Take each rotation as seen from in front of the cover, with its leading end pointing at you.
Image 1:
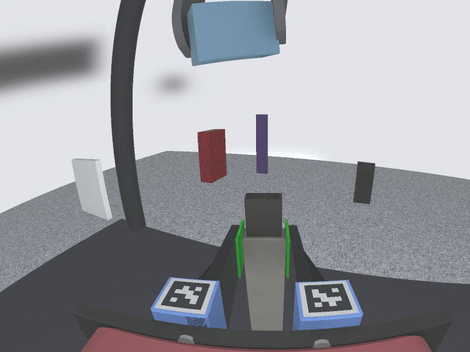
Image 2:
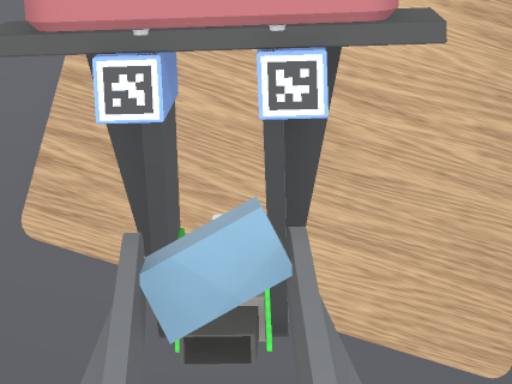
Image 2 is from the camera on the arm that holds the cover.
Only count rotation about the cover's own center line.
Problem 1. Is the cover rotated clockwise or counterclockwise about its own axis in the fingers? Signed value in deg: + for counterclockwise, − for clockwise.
-27
